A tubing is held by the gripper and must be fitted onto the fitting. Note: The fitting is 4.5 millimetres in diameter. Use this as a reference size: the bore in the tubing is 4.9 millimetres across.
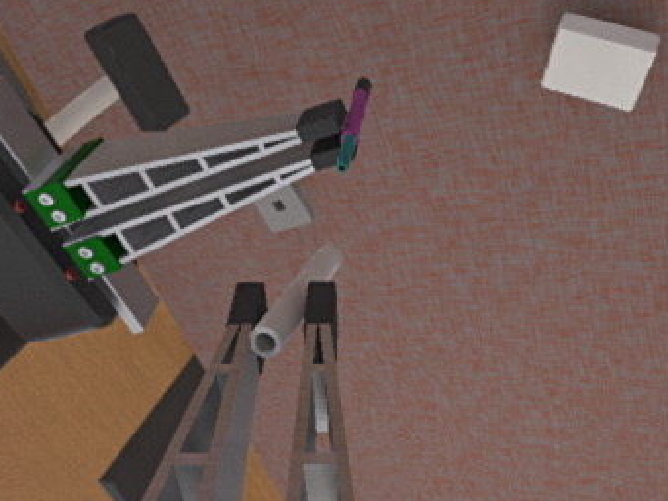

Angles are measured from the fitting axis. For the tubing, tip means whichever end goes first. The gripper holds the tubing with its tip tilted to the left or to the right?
The tip is tilted to the right.
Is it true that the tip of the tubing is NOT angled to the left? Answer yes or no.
yes
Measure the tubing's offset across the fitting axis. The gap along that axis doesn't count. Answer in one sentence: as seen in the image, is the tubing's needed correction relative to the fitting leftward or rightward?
Its needed correction is leftward.
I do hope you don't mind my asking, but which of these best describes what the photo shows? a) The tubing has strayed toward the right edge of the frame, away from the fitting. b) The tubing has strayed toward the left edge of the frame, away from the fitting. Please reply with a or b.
a
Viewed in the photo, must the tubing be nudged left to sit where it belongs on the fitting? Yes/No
Yes
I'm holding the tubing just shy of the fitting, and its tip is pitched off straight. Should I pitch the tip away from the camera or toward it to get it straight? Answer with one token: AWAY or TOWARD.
TOWARD
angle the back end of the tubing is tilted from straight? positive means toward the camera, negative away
+13°
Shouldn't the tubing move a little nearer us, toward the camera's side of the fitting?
Yes
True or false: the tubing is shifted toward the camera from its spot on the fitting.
False
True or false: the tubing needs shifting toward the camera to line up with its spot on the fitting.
True
